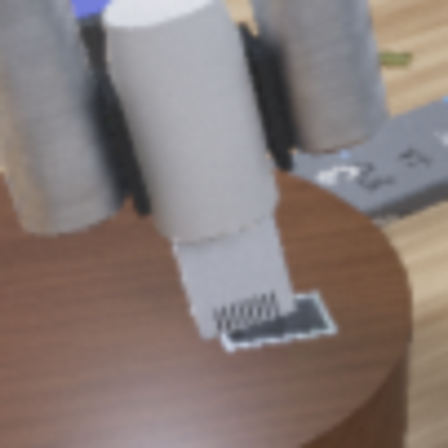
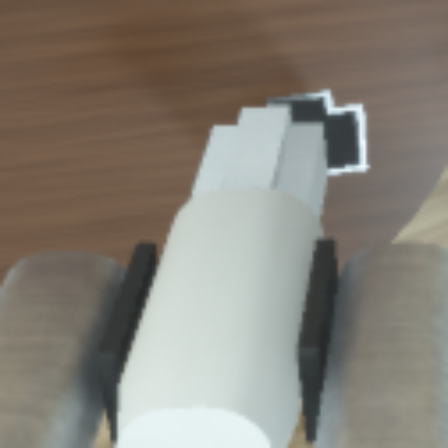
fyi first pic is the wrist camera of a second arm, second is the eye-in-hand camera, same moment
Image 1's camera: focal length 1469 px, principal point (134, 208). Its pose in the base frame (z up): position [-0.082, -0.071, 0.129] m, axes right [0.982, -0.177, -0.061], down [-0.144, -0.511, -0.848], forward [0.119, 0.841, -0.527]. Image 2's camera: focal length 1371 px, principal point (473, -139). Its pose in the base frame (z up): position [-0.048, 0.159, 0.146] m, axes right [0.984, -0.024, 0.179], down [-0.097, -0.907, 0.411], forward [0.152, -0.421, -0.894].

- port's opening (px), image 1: (272, 320)
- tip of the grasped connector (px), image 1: (243, 312)
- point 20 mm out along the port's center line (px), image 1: (270, 180)
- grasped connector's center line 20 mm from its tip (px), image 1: (206, 174)
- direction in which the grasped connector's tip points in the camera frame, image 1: [0.25, 0.83, 0.50]
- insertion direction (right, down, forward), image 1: [0.06, 0.85, 0.53]
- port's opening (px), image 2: (303, 144)
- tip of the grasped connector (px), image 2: (271, 149)
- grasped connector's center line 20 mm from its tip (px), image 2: (241, 273)
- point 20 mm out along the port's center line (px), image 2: (317, 270)
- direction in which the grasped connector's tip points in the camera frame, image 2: [0.01, -0.38, 0.92]
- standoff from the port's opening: 1 mm
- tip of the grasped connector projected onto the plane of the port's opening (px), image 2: (270, 142)
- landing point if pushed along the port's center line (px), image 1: (243, 320)

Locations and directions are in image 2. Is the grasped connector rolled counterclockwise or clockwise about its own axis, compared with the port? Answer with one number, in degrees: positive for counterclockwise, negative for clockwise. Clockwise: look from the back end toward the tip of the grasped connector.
1

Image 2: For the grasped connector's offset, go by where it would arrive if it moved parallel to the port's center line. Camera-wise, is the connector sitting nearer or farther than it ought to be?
nearer

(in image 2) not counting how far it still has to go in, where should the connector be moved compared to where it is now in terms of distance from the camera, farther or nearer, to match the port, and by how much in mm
farther, 1 mm

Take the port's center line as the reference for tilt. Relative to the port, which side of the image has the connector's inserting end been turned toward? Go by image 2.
Right

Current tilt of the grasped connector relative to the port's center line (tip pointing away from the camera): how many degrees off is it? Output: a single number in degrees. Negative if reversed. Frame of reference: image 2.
3
